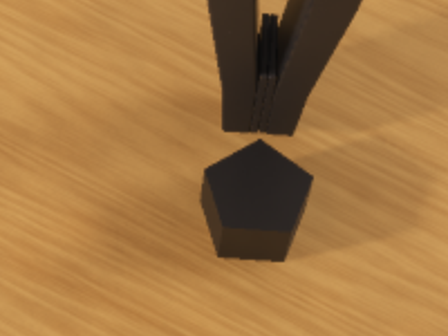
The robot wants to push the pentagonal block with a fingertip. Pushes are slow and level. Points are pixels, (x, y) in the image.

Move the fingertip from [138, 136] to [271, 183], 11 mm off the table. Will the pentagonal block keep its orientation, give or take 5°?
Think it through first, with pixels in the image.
In the image, it goes mostly right.
The center of mass is at [255, 204].
The push's line passes above the center of mass.
Pushing right, above the center of mass, turns it clockwise.
Answer: No
